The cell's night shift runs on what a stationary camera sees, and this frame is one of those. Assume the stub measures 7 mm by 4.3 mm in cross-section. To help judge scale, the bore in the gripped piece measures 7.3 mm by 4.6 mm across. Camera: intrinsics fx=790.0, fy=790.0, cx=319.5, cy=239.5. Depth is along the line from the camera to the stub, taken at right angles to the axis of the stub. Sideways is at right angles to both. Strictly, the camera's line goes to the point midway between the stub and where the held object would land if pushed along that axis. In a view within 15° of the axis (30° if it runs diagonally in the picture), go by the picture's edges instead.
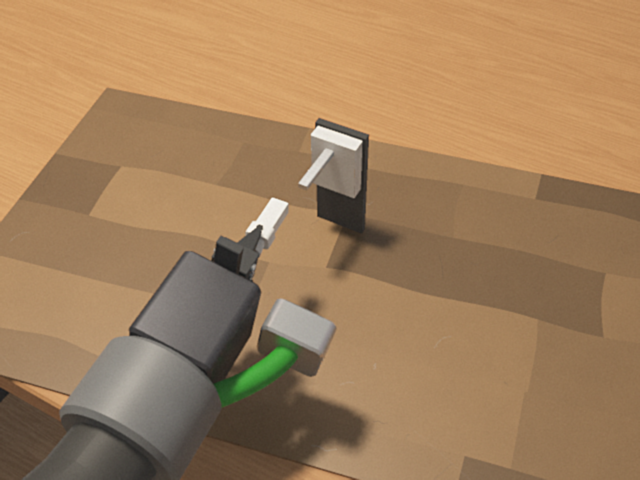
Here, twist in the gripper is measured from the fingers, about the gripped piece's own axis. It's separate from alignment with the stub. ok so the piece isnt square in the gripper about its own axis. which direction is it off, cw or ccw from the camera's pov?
ccw

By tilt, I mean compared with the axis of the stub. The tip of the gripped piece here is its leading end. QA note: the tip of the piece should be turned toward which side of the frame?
Right

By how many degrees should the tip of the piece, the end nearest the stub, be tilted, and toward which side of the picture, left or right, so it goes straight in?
4° to the right

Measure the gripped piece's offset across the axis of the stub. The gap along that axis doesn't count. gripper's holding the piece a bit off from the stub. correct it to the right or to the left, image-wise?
to the right
